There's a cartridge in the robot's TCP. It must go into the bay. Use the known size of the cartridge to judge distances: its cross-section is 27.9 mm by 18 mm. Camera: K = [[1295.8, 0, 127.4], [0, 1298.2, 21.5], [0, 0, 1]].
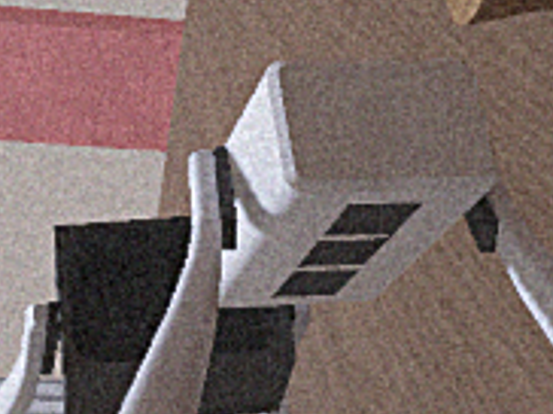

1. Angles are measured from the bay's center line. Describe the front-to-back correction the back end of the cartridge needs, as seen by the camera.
Leaning away from the camera
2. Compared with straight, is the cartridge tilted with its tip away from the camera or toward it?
It's tilted with its tip away from the camera.
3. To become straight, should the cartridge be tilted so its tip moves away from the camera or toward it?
It should be tilted so its tip moves toward the camera.
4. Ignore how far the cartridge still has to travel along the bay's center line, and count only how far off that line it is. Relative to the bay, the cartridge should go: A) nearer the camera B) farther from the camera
A
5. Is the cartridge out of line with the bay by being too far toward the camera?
No
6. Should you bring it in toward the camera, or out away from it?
In toward the camera
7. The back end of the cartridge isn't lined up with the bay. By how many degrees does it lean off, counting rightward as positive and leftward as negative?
+9.4°
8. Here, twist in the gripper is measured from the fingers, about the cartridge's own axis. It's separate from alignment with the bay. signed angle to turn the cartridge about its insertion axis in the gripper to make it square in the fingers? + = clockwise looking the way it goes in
+6.4°
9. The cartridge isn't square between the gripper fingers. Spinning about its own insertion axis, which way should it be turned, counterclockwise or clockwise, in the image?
clockwise
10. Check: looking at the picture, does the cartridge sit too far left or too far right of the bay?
Too far right
